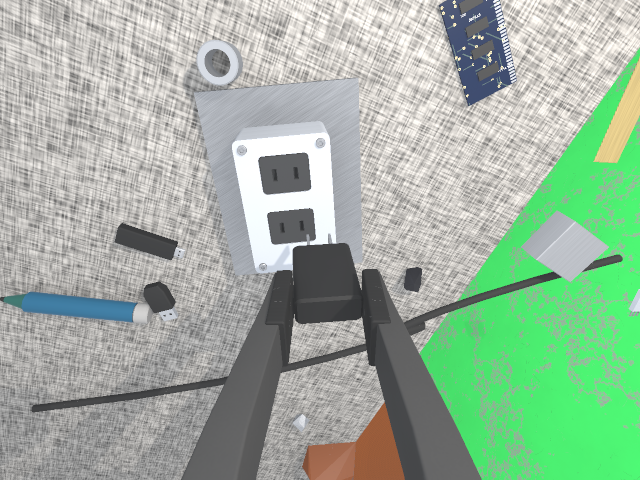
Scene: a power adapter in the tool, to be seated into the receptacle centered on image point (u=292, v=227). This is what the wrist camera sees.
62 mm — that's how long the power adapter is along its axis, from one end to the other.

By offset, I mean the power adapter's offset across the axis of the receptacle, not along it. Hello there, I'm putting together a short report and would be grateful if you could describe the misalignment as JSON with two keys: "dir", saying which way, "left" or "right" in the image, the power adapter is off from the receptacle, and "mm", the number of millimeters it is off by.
{"dir": "right", "mm": 15.8}
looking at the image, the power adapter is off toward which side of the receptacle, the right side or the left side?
the right side
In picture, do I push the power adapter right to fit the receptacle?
No
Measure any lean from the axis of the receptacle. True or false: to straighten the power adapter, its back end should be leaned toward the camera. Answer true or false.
true
